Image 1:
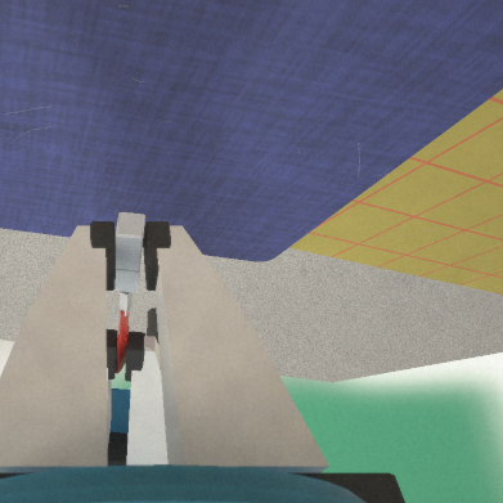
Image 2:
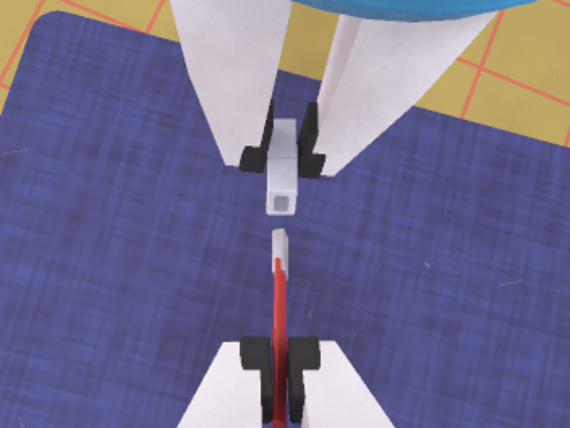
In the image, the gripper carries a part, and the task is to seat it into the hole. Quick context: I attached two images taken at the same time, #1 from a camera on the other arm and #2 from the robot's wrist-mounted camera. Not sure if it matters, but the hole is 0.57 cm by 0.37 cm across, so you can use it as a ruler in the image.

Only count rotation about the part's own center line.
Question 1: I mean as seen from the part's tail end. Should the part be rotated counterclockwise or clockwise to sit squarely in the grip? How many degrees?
17° clockwise
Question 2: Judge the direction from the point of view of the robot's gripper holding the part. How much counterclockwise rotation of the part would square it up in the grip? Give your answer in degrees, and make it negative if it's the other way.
-17
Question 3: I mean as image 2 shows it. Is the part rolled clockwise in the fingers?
No
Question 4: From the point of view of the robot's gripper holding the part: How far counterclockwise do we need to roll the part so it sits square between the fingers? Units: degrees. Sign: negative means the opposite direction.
-17
